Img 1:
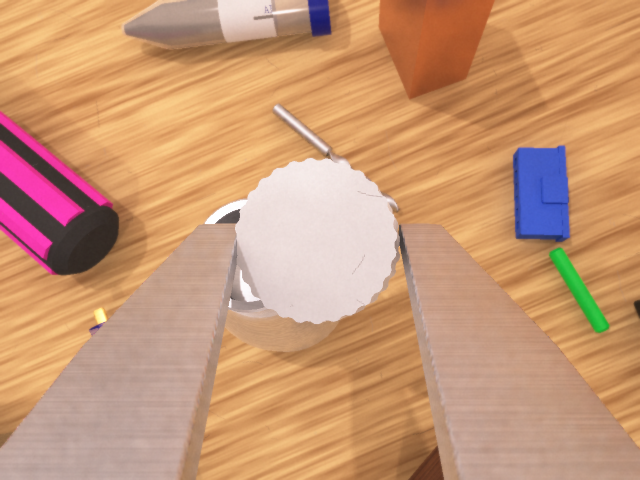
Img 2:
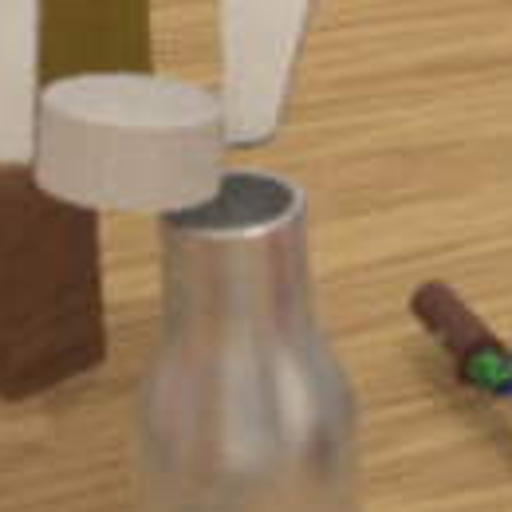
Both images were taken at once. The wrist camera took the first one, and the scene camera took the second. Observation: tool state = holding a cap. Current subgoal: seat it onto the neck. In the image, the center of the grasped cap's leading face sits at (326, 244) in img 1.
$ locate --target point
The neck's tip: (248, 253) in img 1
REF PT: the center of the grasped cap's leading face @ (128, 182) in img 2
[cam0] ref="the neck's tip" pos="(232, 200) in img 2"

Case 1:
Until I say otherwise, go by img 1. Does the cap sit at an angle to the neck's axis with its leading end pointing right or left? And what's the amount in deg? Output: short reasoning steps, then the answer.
Leading end at (326, 244)
10 mm back along its center line: (317, 241)
If it were straight, that would be at (323, 234)
The difference has a component of 6.0 px left
At about 5.24 px/mm, that's 6.0 / 5.24 = 1.1 mm
Its tail end leans asin(1.1 / 10) = 6° that way, so its leading end points right
Answer: 6° right
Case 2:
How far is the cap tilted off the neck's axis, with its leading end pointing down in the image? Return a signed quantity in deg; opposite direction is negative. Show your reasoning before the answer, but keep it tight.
Leading end at (326, 244)
10 mm back along its center line: (317, 241)
If it were straight, that would be at (323, 234)
The difference has a component of 6.9 px down in the image
At about 5.14 px/mm, that's 6.9 / 5.14 = 1.3 mm
Its tail end leans asin(1.3 / 10) = 7° that way, so its leading end points up in the image
Answer: -7
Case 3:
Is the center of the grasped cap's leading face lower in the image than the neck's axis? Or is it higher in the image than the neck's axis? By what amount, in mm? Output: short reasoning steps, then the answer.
Leading end at (326, 244), neck at (248, 253)
Gap along the axis ≈ 4.2 mm
Pushed straight on, it lands at (327, 248)
Its miss has a component of 4.1 px up in the image
Scale that way ≈ 4.57 px/mm
Offset = 4.1 / 4.57 = 0.9 mm
Answer: 0.9 mm higher
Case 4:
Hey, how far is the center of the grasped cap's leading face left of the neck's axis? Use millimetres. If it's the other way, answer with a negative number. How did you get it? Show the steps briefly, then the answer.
Leading end at (326, 244), neck at (248, 253)
Gap along the axis ≈ 4.2 mm
Pushed straight on, it lands at (327, 248)
Its miss has a component of 79.0 px right
Scale that way ≈ 4.62 px/mm
Offset = 79.0 / 4.62 = 17.1 mm
Answer: -17.1
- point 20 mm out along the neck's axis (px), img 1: (227, 234)
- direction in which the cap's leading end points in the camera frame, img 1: [0.18, 0.07, 0.98]
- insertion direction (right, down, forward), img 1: [0.07, 0.20, 0.98]
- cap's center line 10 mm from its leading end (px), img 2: (132, 124)
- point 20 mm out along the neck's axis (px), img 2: (226, 89)
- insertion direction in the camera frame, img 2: [0.03, 0.96, 0.29]
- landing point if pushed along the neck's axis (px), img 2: (129, 204)
